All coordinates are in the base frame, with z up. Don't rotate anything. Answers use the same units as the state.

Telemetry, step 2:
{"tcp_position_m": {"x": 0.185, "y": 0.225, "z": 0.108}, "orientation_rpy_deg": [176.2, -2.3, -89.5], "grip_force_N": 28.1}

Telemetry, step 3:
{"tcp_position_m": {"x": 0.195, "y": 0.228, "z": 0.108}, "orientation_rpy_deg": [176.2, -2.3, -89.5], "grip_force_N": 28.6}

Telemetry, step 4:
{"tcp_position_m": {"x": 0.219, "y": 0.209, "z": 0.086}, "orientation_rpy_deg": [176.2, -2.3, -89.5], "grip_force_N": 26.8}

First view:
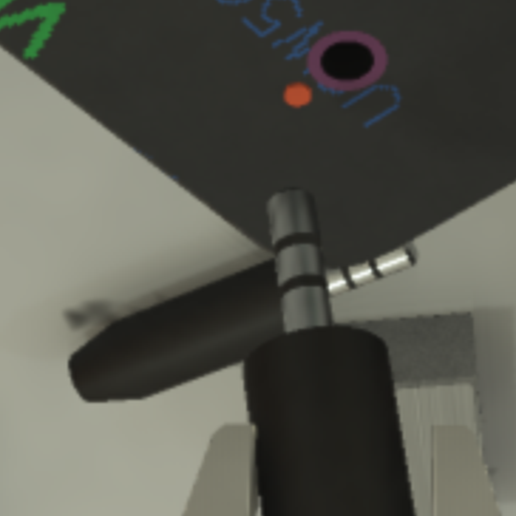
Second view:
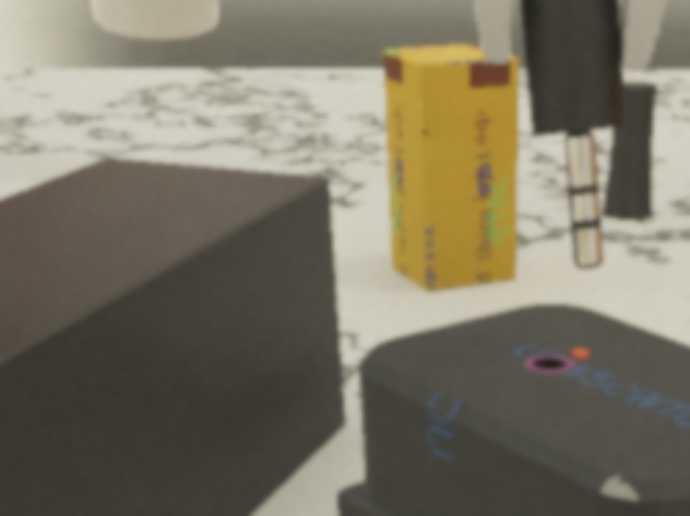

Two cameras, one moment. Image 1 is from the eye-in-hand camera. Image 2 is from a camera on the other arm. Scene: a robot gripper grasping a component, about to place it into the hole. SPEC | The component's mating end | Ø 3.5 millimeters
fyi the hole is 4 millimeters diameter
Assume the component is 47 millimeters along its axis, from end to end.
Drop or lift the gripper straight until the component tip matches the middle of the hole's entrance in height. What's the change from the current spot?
{"x": 0.000, "y": 0.000, "z": -0.010}
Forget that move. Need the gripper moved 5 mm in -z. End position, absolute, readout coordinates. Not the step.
{"x": 0.219, "y": 0.209, "z": 0.081}
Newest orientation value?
[176.2, -2.3, -89.5]
